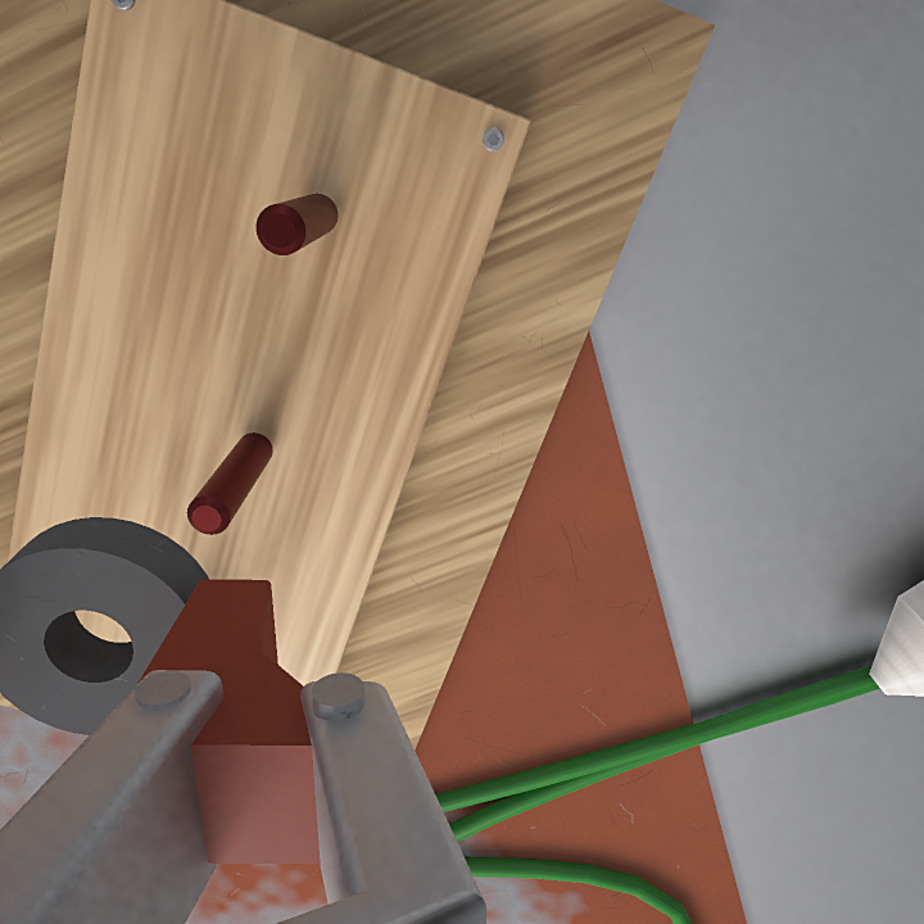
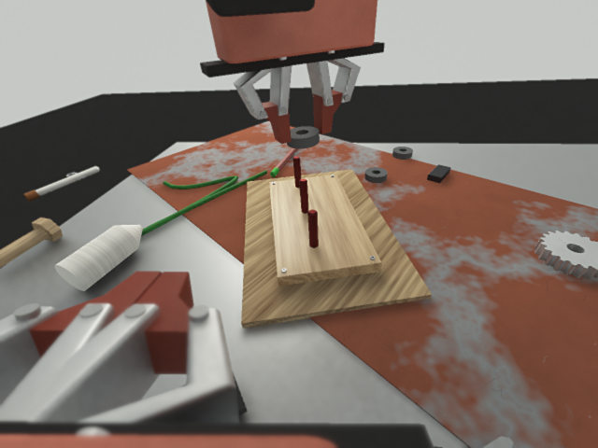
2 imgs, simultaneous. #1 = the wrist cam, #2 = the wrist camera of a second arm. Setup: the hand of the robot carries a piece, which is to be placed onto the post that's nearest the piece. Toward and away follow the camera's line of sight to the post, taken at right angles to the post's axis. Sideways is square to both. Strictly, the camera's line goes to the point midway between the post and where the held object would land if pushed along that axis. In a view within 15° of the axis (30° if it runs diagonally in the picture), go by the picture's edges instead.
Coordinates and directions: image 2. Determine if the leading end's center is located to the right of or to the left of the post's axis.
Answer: right
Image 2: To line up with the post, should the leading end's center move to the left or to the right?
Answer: left
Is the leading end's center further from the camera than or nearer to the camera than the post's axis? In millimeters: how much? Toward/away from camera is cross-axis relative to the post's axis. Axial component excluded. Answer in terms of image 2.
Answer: nearer, 4 mm
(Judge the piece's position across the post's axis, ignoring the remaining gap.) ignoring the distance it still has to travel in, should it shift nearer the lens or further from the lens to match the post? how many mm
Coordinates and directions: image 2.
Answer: further from the lens, 4 mm
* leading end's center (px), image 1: (115, 609)
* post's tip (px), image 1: (206, 518)
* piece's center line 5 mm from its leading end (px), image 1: (99, 631)
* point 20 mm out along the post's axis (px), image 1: (165, 578)
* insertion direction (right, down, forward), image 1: [-0.01, -0.37, 0.93]
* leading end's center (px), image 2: (303, 142)
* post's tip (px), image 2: (303, 179)
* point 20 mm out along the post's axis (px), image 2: (301, 158)
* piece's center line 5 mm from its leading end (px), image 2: (302, 136)
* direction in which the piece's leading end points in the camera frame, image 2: [0.10, 0.77, 0.63]
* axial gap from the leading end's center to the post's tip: 36 mm
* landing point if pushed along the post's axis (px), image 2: (305, 182)
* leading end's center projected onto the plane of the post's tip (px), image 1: (203, 493)
